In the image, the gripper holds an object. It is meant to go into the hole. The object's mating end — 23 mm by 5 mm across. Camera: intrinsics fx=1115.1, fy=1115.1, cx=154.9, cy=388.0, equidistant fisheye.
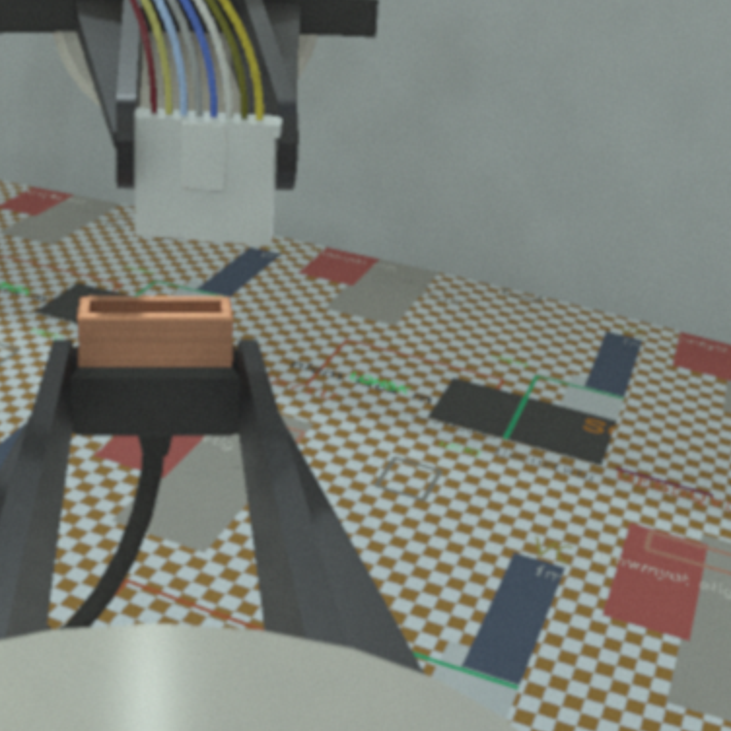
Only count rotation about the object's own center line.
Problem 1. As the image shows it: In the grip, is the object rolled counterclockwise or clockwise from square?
Clockwise
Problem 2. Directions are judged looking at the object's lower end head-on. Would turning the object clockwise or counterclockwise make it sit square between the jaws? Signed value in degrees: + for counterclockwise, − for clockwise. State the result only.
-11.5
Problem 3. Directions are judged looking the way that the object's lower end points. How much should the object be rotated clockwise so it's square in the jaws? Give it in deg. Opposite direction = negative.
-11.5
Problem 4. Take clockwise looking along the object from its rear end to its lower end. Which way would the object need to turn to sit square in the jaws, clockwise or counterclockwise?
Counterclockwise
